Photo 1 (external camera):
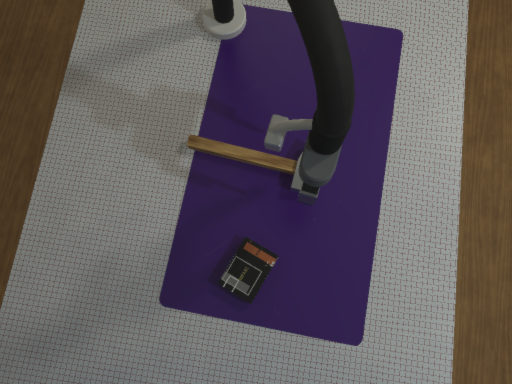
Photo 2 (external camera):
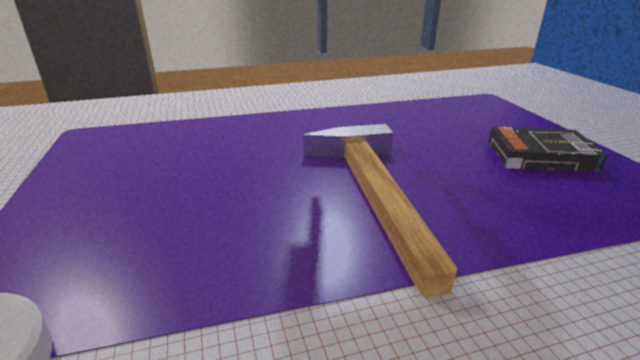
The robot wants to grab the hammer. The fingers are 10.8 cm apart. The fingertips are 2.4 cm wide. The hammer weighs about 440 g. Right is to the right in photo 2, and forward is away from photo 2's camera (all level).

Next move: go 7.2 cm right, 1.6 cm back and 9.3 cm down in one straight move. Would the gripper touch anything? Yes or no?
Yes
